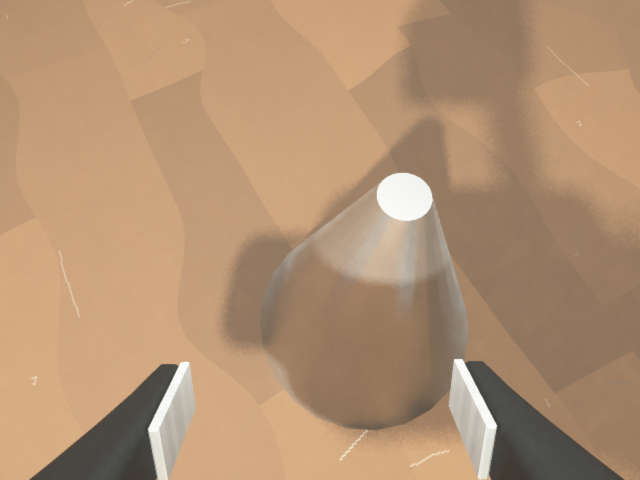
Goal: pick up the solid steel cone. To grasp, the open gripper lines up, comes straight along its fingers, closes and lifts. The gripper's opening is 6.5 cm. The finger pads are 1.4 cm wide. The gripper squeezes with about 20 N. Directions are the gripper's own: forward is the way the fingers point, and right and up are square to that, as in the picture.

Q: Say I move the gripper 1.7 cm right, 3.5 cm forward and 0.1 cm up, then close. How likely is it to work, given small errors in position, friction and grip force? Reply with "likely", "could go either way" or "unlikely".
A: unlikely
